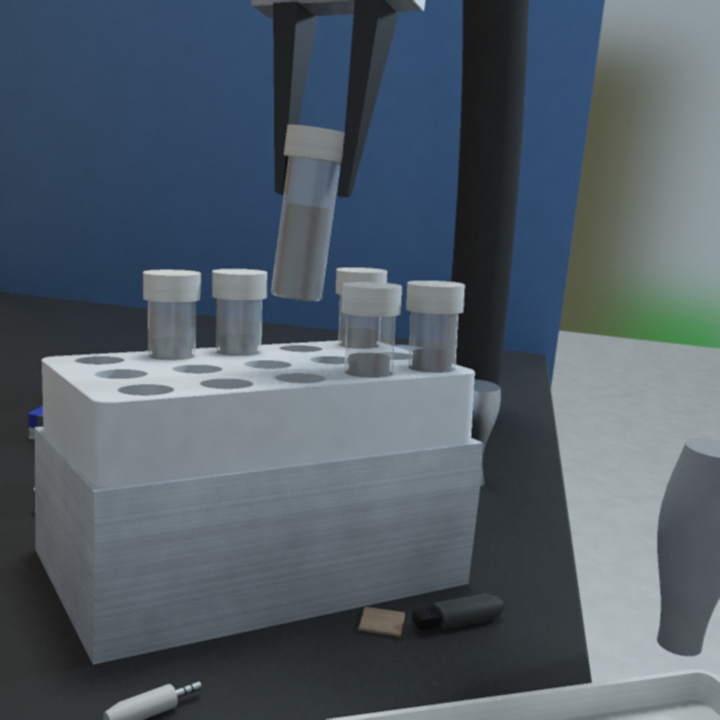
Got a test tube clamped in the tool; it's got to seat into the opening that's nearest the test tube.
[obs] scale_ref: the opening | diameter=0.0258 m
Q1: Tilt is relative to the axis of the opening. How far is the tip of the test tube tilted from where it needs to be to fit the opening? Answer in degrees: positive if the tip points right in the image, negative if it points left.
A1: -6.3°

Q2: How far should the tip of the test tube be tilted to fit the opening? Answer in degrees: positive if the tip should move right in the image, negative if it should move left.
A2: +6.3°

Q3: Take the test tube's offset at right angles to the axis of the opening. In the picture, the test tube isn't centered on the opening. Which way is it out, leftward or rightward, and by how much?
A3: Leftward, 3 mm

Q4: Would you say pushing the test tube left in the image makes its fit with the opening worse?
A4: Yes
